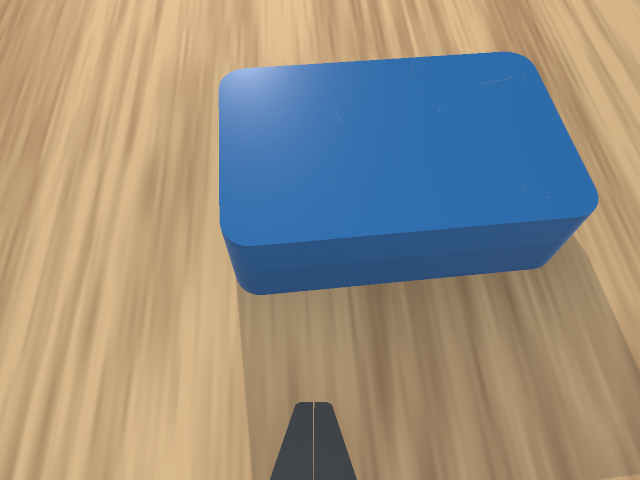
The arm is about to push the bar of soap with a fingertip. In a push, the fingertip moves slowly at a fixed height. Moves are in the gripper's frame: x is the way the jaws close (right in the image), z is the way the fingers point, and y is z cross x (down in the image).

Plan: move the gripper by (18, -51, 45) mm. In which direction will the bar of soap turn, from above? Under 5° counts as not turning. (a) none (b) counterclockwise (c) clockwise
c

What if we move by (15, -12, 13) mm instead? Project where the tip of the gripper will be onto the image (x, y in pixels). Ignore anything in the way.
(388, 323)

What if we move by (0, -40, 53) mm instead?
(314, 173)

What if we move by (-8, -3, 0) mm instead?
(271, 396)

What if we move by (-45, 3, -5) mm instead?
(54, 441)
